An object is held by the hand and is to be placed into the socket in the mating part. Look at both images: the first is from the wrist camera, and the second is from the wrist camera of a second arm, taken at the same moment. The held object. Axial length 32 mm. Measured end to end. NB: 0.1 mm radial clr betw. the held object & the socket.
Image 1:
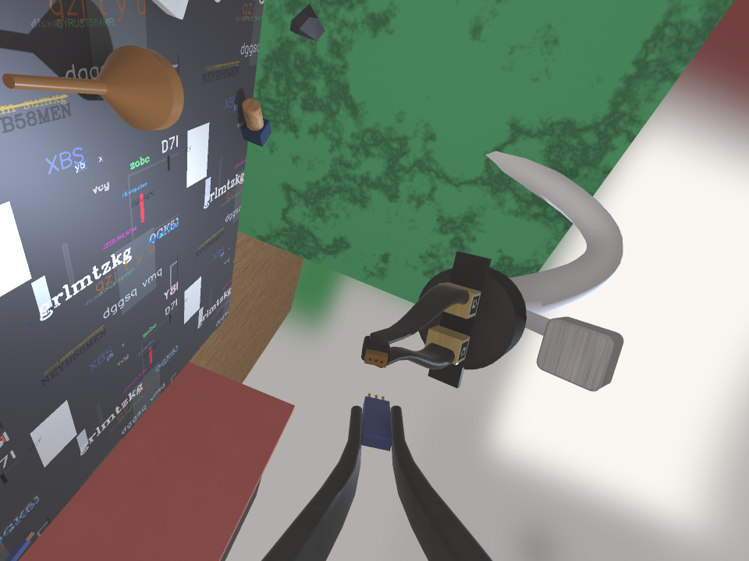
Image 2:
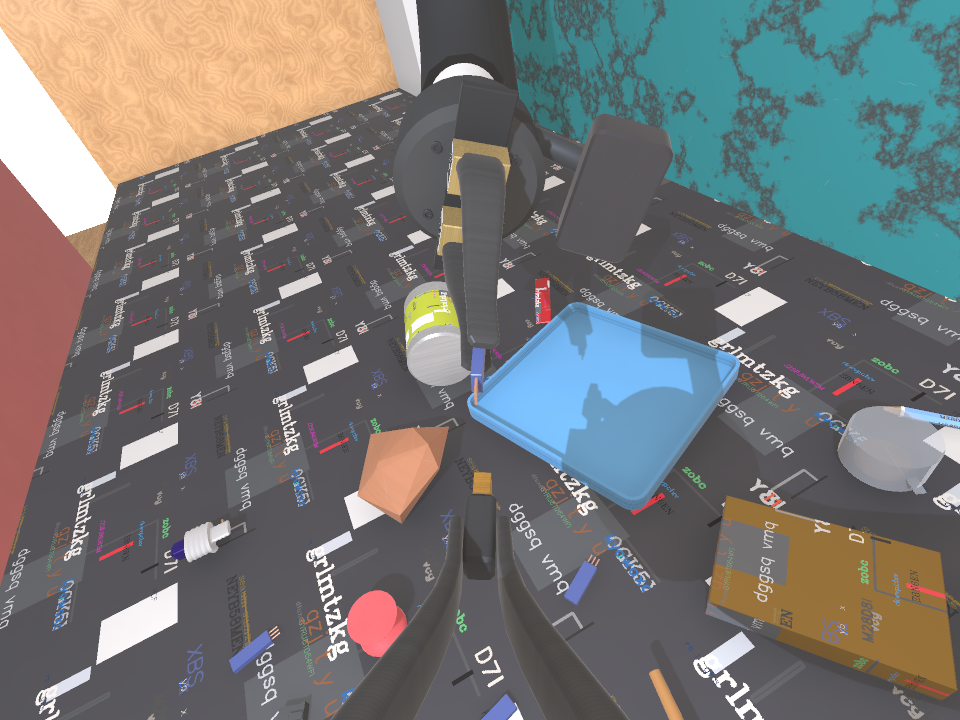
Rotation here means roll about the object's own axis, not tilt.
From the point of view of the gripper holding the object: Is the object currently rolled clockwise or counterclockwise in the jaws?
clockwise

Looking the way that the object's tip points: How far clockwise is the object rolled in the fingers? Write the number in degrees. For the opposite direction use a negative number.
13
